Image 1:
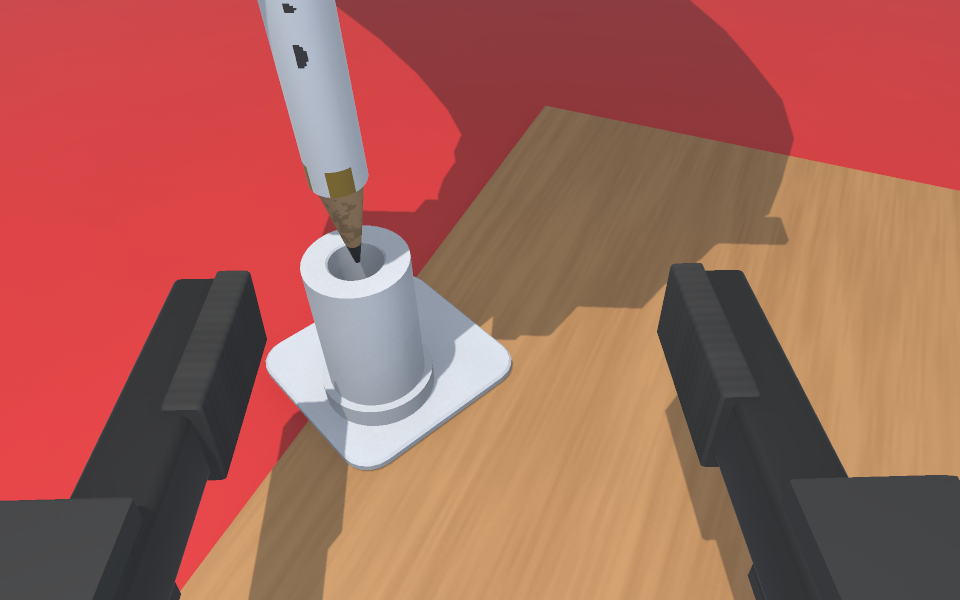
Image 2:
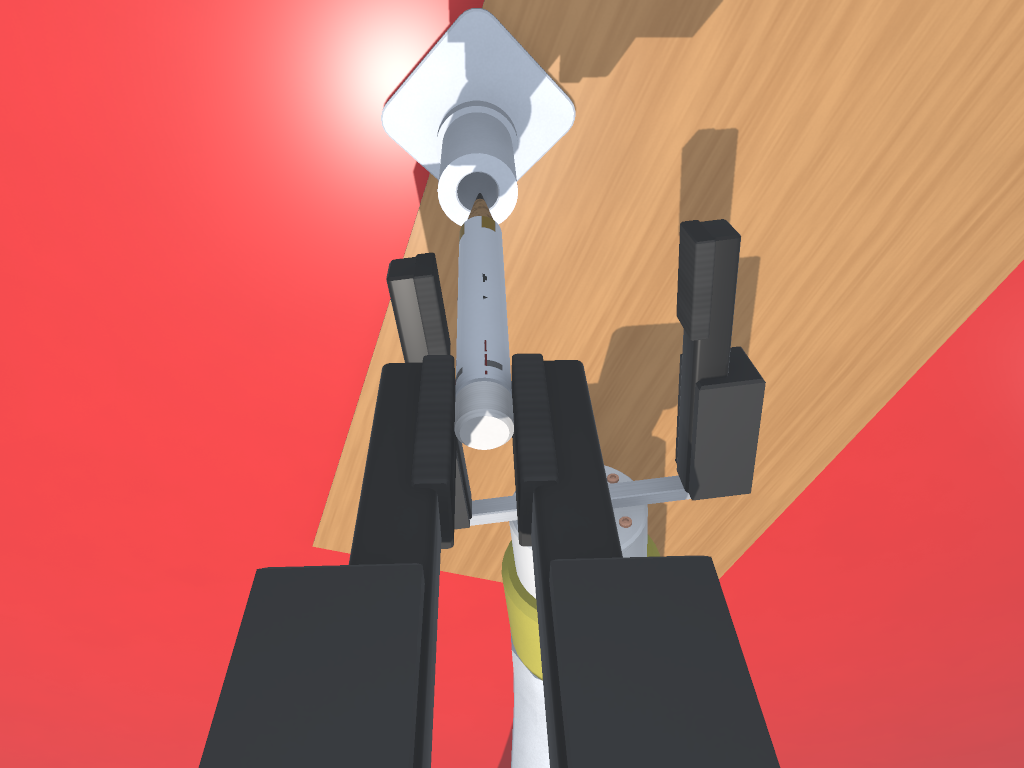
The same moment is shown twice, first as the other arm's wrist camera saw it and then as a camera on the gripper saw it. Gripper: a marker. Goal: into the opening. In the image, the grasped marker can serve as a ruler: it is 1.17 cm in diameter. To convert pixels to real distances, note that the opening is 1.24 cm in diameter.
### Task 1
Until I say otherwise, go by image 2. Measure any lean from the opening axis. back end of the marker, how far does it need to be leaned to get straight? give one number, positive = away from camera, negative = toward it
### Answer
-4°
